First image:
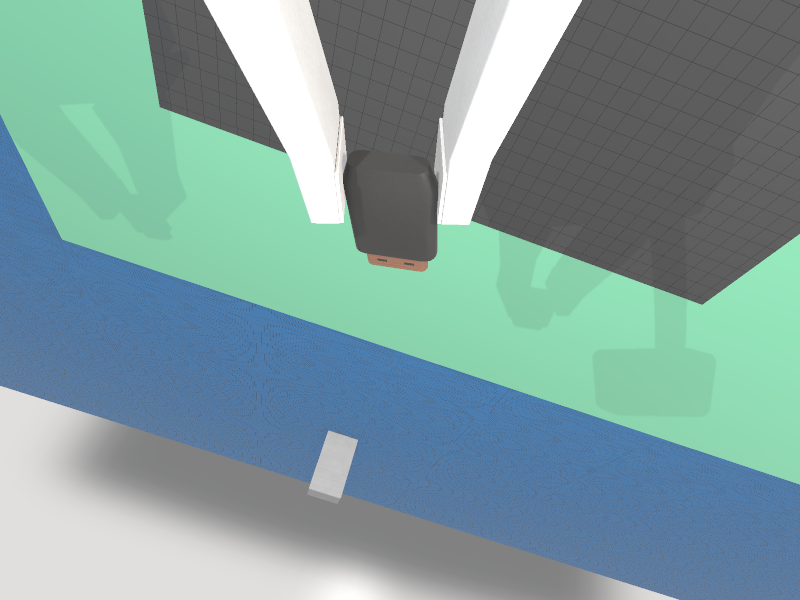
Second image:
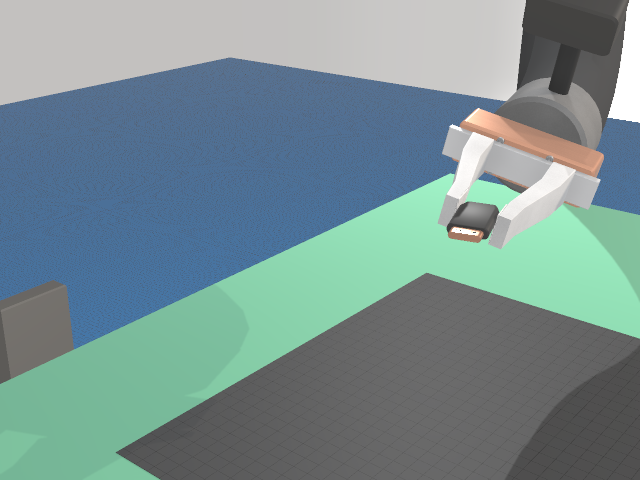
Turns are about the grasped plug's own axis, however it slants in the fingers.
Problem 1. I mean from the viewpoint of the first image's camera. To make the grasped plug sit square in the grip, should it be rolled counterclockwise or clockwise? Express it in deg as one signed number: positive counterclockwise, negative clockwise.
13

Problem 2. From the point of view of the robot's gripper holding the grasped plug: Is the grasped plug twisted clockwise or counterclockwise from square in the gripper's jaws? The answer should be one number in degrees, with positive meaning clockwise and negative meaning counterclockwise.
13

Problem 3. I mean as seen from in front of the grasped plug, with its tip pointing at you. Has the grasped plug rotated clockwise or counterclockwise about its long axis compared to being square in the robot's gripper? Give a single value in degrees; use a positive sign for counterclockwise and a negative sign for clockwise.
13

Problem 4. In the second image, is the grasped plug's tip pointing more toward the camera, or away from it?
Toward

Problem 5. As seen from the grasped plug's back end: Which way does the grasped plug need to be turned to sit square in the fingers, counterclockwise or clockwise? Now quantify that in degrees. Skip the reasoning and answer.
Counterclockwise, 13°
